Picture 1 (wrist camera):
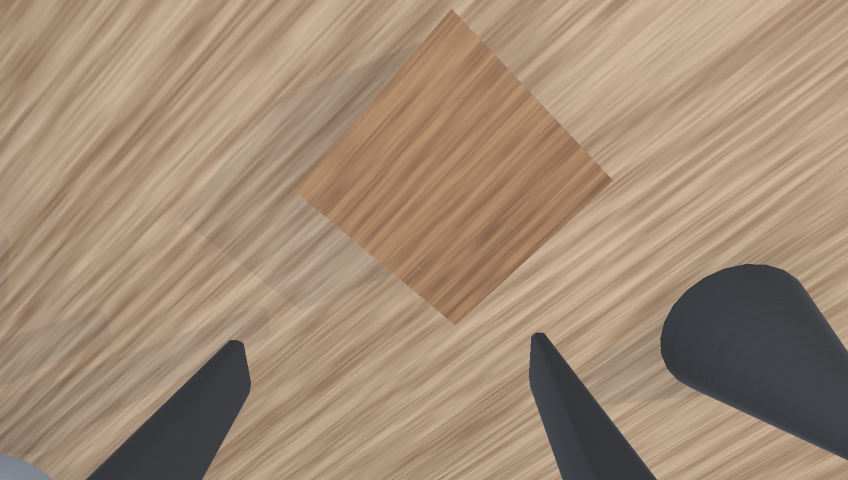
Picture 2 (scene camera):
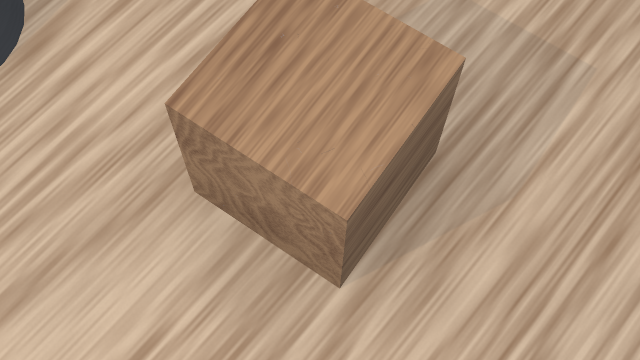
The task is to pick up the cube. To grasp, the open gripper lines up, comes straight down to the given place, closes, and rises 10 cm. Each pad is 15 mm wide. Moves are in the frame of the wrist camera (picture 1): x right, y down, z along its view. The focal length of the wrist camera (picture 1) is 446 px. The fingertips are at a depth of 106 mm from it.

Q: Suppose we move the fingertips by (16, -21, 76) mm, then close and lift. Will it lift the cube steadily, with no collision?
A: No
